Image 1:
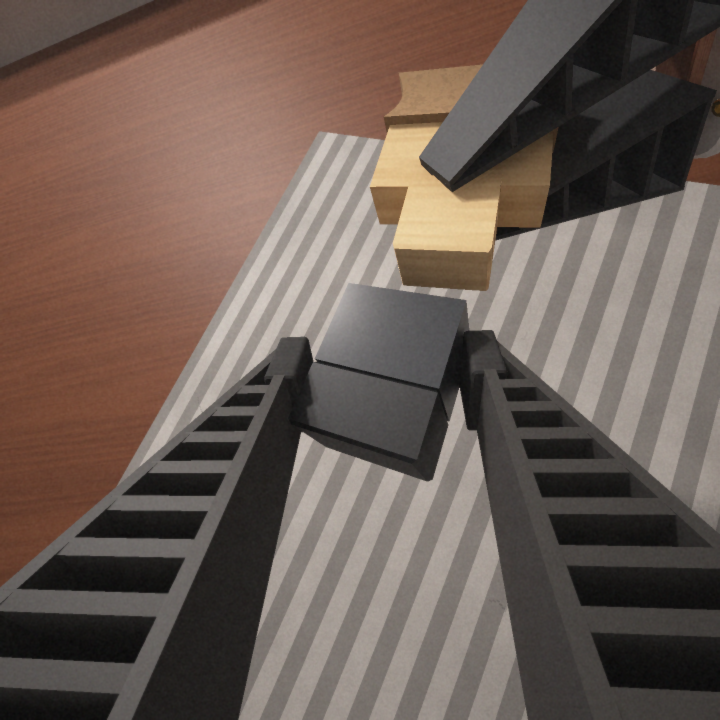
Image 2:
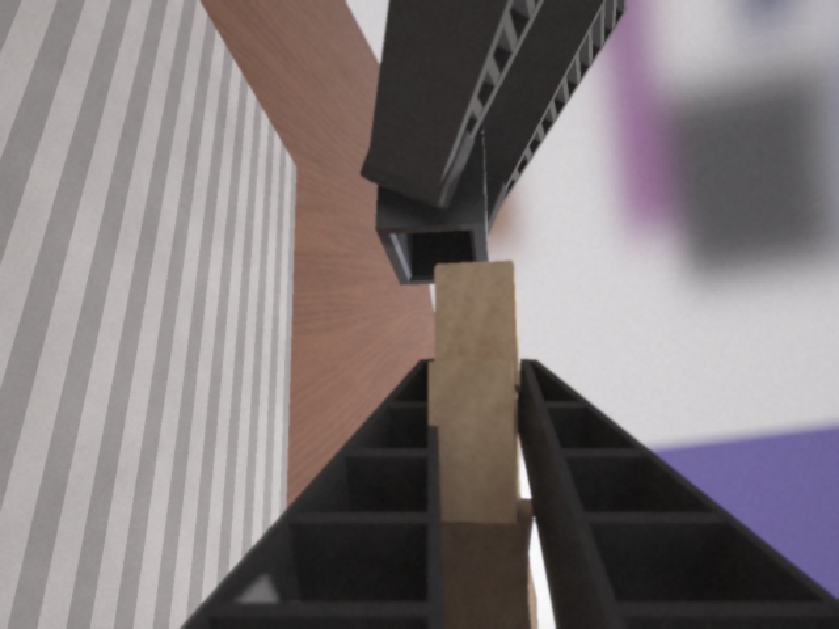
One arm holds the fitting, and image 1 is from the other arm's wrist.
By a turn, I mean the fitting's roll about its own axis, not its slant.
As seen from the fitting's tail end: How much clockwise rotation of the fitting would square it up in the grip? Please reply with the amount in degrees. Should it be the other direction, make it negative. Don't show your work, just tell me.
+10

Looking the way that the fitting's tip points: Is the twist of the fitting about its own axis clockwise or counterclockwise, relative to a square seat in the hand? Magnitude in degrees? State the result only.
10° counterclockwise

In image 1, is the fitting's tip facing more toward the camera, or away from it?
Toward

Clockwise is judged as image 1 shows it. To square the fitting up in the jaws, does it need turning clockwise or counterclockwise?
Counterclockwise

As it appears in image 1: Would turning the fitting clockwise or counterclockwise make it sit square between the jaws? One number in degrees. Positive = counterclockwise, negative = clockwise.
+10
